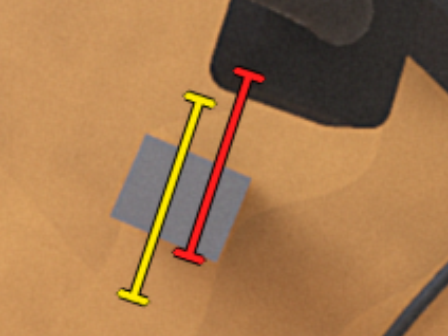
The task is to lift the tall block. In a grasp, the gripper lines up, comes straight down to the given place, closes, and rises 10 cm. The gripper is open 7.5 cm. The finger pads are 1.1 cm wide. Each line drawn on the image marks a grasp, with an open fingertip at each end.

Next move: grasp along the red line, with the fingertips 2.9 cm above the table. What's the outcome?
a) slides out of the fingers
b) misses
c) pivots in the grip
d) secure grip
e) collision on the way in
d
